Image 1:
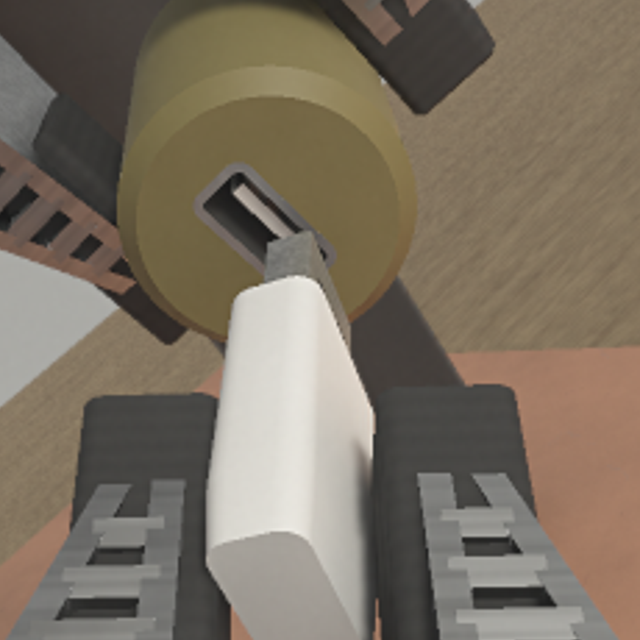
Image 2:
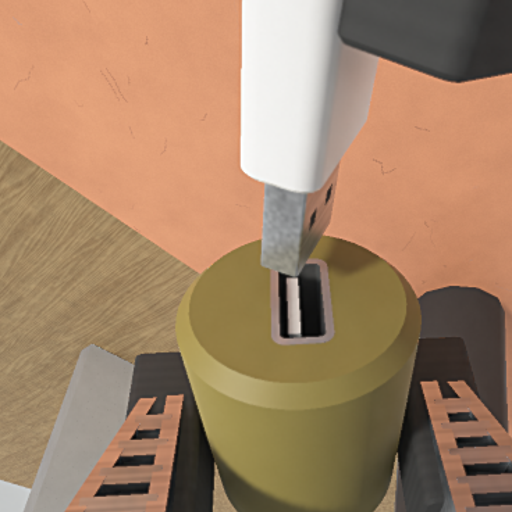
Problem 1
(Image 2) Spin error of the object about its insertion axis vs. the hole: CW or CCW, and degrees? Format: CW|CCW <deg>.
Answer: CW 23
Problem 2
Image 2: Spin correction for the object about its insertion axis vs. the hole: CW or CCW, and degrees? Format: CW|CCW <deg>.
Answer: CCW 23
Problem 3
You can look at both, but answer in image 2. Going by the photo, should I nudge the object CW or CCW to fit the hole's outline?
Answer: Nudge it 23° CCW.
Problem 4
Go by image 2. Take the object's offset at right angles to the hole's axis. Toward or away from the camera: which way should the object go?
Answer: Toward the camera
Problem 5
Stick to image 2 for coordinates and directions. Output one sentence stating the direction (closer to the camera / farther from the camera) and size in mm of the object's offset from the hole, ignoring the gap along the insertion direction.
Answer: The object is 5.8 mm farther from the camera.
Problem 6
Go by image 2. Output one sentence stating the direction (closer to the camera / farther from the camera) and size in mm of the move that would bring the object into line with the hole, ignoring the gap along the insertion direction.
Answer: Move it 5.8 mm closer to the camera.
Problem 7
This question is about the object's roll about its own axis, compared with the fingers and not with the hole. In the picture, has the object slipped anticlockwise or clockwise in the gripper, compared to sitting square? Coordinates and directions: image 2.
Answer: anticlockwise
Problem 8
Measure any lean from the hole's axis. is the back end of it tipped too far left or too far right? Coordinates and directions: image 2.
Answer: right
